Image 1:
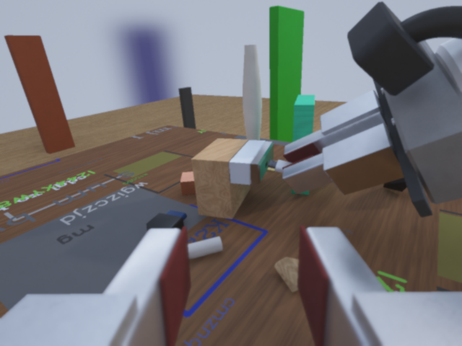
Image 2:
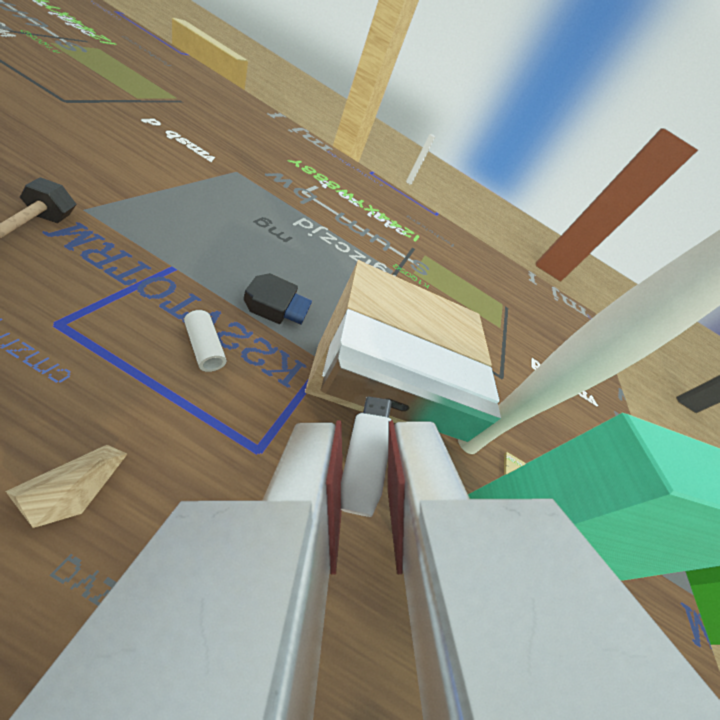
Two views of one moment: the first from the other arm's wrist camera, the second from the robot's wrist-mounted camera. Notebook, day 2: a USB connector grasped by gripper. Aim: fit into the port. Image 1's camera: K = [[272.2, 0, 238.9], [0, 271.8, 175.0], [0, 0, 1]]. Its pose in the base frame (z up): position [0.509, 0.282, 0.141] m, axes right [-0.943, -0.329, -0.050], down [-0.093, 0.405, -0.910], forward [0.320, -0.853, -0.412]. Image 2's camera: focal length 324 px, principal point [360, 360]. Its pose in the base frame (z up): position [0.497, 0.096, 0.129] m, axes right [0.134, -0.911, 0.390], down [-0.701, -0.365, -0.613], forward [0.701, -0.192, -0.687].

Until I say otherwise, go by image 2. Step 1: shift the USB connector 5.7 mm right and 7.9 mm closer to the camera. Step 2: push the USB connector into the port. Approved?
No. That move goes the wrong way. Swing the USB connector's rear end 6° right and 9° closer to the camera, pivoting on its tip. Twist it 25° clockwise, as seen from its rear end. Move the USB connector 5.7 mm right and 7.9 mm farther from the camera. Then push it straight in.
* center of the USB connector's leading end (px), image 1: [268, 163]
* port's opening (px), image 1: [266, 164]
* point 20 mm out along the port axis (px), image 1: [288, 166]
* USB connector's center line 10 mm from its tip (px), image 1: [280, 166]
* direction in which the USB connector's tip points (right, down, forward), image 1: [-0.94, -0.25, 0.24]
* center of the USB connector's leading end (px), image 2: [378, 399]
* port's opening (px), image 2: [395, 405]
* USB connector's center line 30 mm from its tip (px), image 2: [359, 495]
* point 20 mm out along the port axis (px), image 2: [393, 458]
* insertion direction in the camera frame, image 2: [0.10, -0.71, 0.69]
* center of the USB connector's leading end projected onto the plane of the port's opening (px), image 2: [379, 389]
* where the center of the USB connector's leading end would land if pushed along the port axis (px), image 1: [264, 162]
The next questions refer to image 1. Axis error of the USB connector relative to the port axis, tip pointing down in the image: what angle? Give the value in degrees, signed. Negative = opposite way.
-10
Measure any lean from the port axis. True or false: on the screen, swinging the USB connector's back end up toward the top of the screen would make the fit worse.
False
